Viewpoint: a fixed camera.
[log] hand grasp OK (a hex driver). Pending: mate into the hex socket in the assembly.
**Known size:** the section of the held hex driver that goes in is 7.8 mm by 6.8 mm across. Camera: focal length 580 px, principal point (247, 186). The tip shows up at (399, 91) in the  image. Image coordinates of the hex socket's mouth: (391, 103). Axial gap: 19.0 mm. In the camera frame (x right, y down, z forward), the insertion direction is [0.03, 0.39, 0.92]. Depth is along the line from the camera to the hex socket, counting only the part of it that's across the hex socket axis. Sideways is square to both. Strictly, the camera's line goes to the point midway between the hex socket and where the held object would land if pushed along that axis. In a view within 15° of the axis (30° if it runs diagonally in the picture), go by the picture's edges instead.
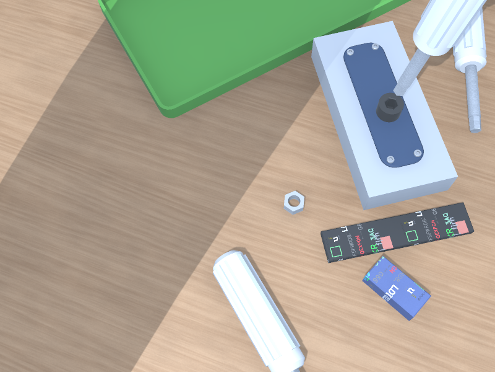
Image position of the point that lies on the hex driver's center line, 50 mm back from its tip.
(429, 43)

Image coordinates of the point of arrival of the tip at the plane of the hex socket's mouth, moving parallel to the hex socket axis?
(392, 107)

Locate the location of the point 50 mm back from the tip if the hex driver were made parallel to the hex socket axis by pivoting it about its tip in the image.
(418, 40)

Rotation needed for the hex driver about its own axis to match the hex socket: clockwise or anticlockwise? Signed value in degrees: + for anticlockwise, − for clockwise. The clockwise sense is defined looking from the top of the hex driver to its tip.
-14

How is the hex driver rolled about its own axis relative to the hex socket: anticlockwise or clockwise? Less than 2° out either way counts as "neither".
anticlockwise

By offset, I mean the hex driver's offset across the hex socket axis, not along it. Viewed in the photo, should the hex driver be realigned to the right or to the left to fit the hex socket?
Left

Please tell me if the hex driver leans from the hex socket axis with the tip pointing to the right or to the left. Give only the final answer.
left

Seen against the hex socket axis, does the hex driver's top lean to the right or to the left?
right

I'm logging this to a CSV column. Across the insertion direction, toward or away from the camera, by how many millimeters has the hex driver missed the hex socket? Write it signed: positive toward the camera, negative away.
2

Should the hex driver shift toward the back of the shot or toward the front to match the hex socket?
Toward the back
